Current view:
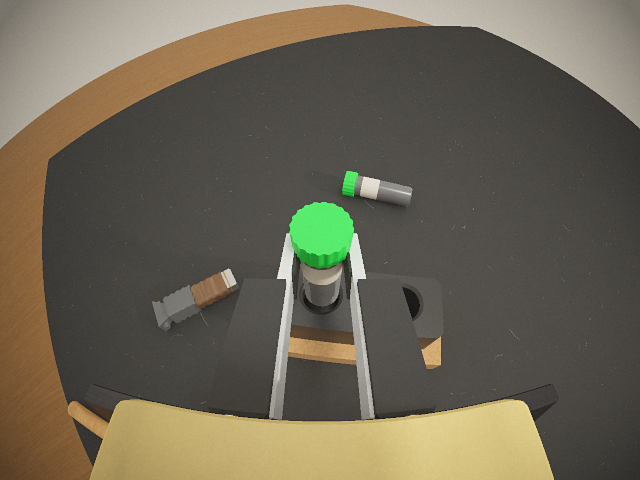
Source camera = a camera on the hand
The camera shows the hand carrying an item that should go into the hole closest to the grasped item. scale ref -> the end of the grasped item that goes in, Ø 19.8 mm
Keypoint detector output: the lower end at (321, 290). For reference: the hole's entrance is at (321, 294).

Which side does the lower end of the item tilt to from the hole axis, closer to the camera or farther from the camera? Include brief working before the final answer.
If it were straight, the item would be seen about 25° from end-on
It's seen about 21° from end-on
Its top leans 25 - 21 = 4° closer to the camera, so its lower end points farther from the camera
=> farther
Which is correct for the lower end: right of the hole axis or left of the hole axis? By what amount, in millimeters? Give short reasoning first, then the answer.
Lower end at (321, 290), hole at (321, 294)
Gap along the axis ≈ 9.0 mm
Pushed straight in, it lands at (321, 296)
Its miss has a component of 0.8 px right
Scale that way ≈ 1.62 px/mm
Offset = 0.8 / 1.62 = 0.5 mm
=> right, 0.5 mm
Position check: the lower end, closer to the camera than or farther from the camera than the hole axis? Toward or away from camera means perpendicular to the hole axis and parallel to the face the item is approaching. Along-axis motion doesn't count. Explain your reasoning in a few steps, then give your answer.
Lower end at (321, 290), hole at (321, 294)
Gap along the axis ≈ 9.0 mm
Pushed straight in, it lands at (321, 296)
Its miss has a component of 2.9 px closer to the camera
Scale that way ≈ 1.47 px/mm
Offset = 2.9 / 1.47 = 2.0 mm
=> closer
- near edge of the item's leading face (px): (322, 305)
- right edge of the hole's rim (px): (339, 293)
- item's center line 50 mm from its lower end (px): (321, 248)
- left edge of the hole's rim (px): (302, 293)
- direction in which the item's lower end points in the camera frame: [0.00, 0.51, 0.86]
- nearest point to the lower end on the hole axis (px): (321, 287)
